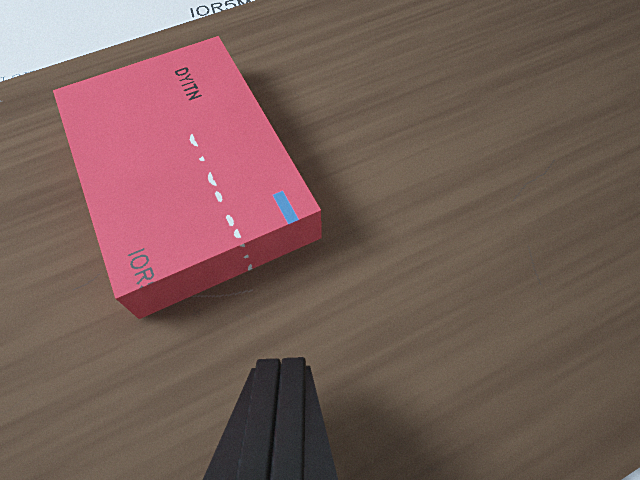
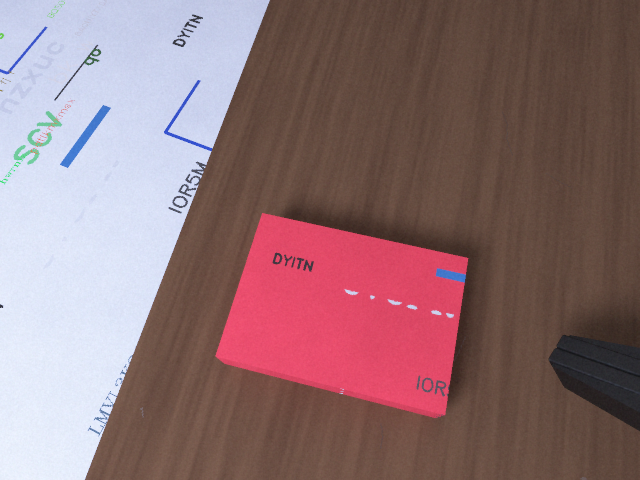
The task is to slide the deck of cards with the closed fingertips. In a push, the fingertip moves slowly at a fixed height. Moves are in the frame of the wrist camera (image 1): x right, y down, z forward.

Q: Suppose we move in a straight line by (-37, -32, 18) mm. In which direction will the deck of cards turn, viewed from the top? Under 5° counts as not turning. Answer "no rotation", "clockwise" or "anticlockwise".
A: clockwise
